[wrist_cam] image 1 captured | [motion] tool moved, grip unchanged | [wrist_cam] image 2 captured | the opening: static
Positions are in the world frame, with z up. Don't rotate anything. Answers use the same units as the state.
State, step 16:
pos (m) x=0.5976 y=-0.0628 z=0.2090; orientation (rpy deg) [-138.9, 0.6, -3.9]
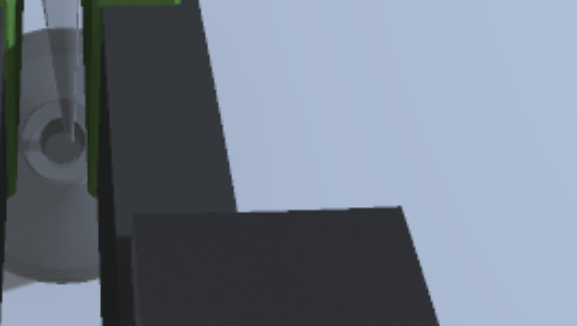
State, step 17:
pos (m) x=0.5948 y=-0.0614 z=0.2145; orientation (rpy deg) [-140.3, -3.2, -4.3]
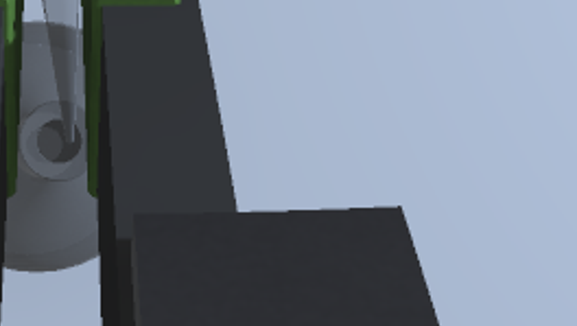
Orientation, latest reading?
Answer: [-140.3, -3.2, -4.3]
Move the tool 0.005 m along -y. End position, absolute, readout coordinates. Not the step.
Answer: x=0.5948 y=-0.0664 z=0.2145
